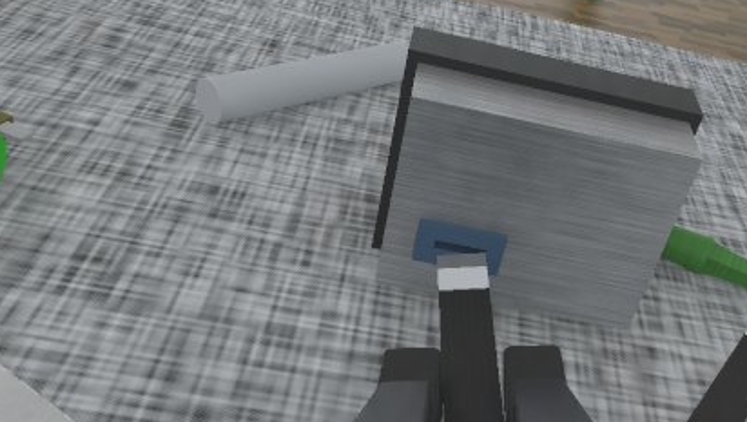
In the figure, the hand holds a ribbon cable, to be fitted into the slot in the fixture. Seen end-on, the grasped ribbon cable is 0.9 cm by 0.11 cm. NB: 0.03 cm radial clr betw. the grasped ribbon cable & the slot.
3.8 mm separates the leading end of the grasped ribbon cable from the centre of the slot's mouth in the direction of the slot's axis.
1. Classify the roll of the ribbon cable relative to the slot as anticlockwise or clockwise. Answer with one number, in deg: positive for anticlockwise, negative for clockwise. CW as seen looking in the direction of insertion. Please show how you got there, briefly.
Across its tip, its midline runs from (437,257) to (485,255)
Matched to the slot, that would run from (437,253) to (484,259)
So it's rolled about 14° anticlockwise
Answer: 14
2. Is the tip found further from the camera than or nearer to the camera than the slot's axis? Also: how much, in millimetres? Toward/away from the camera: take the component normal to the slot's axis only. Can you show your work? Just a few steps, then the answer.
Tip at (461,256), slot at (459,249)
Gap along the axis ≈ 3.8 mm
Pushed straight in, it lands at (462,244)
Its miss has a component of 5.4 px nearer to the camera
Scale that way ≈ 4.21 px/mm
Offset = 5.4 / 4.21 = 1.3 mm
Answer: Nearer, 1.3 mm
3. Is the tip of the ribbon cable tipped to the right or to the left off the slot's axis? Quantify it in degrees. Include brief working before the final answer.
Tip at (461,256)
30 mm back along its center line: (470,372)
If it were straight, that would be at (453,368)
The difference has a component of 17.1 px to the right
At about 6.27 px/mm, that's 17.1 / 6.27 = 2.7 mm
Its tail end leans asin(2.7 / 30) = 5° that way, so its tip points to the left
Answer: Left, 5°
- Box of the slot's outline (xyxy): [433, 241, 484, 258]
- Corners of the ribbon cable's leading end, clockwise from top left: (437,255), (485,252), (485,257), (437,259)
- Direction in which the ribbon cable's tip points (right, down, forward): [-0.08, -0.61, 0.79]
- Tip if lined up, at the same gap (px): (458,261)
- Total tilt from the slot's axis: 5°
